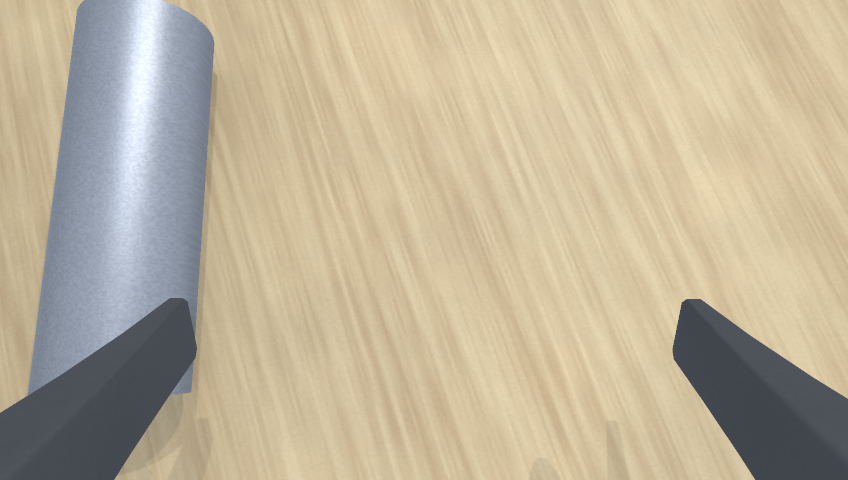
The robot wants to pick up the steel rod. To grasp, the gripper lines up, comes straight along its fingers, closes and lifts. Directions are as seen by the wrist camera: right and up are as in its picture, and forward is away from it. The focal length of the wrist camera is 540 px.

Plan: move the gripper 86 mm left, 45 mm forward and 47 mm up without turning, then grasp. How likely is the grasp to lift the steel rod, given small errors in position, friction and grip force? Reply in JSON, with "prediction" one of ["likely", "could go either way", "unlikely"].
{"prediction": "likely"}

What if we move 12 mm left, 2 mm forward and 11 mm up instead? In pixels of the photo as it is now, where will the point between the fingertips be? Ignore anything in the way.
(373, 271)

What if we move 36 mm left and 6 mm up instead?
(260, 295)

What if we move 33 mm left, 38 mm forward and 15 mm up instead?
(311, 250)

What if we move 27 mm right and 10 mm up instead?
(563, 278)

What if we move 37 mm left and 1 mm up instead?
(254, 321)

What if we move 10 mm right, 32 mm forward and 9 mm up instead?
(469, 274)
